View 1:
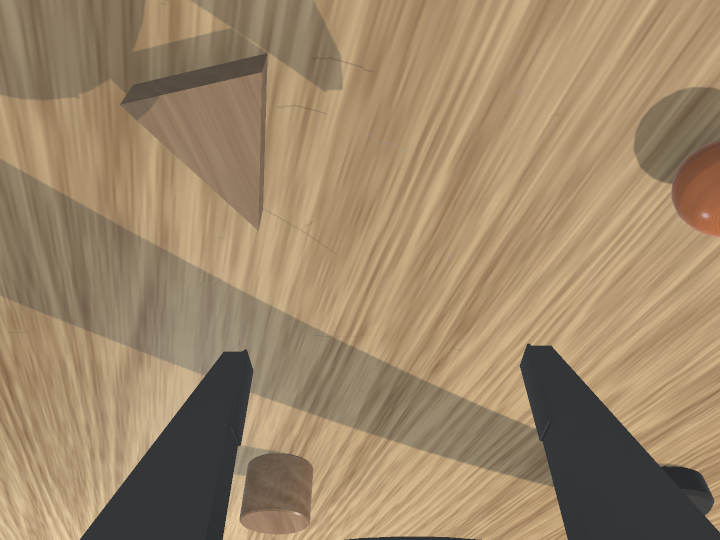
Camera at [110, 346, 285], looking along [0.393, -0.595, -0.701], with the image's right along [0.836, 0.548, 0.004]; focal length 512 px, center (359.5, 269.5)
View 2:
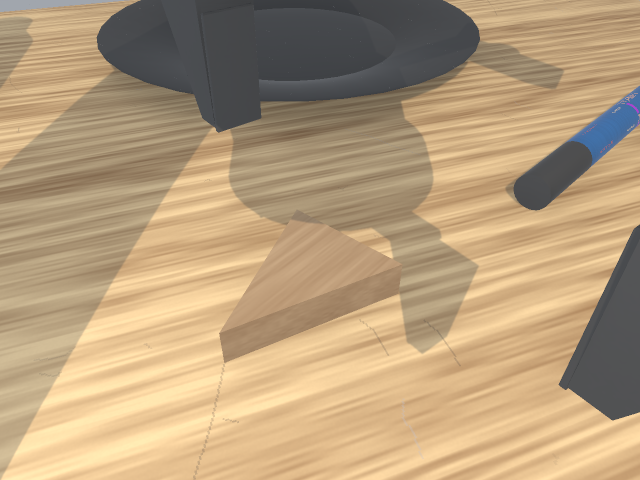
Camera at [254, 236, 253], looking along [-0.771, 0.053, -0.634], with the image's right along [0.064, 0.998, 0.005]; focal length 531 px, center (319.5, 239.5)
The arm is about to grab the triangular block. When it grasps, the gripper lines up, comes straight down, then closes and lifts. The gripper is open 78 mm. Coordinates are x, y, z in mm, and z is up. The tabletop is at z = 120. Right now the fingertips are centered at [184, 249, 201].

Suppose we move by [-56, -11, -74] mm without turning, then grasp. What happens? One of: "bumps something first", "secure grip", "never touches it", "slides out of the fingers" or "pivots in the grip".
secure grip
